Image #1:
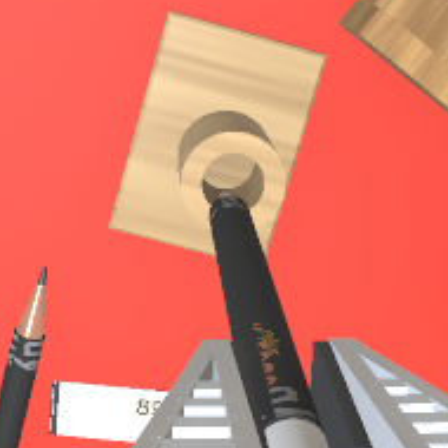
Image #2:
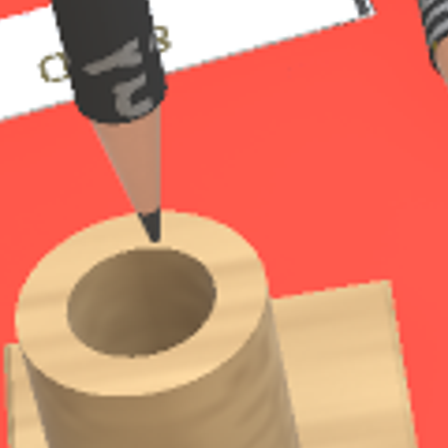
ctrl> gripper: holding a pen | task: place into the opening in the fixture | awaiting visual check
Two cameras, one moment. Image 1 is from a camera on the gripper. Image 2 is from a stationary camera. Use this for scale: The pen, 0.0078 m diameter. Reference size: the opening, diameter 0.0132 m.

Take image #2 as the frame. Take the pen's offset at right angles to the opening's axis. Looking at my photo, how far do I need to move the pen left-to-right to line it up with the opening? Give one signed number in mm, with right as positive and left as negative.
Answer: -2.4 mm

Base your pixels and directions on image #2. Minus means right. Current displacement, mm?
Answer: -2.4 mm

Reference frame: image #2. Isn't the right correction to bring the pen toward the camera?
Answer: Yes
